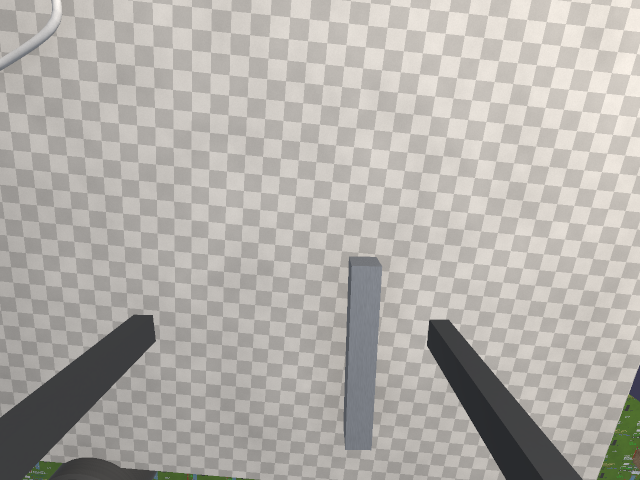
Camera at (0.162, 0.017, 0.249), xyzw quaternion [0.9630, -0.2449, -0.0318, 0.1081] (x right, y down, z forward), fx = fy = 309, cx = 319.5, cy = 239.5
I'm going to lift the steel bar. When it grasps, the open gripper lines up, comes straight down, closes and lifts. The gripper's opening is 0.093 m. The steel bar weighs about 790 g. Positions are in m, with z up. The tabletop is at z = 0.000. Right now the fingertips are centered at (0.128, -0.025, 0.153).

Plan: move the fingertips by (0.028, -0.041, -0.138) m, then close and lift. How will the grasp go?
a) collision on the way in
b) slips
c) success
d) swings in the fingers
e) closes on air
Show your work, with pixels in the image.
Open fingertips: (305, 267) and (423, 268)
Their height above the table: 0.015 m
Way in: clear.
The fingers overlap it by 0.011 m from their tips.
Width at the pads: 0.022 m
Once gripped, the pads press on it head-on.
Weight: about 790 g
Center of mass: (360, 355), 0.079 m horizontally from the middle of where it's gripped
That's more twist than the pads can resist.
Answer: d

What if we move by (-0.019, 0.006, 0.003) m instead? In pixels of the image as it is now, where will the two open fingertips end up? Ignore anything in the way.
(94, 343) and (371, 347)

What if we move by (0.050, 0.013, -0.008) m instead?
(265, 221) and (539, 224)

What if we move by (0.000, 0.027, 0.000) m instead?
(106, 259) and (392, 264)

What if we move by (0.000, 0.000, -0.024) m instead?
(184, 299) and (408, 302)
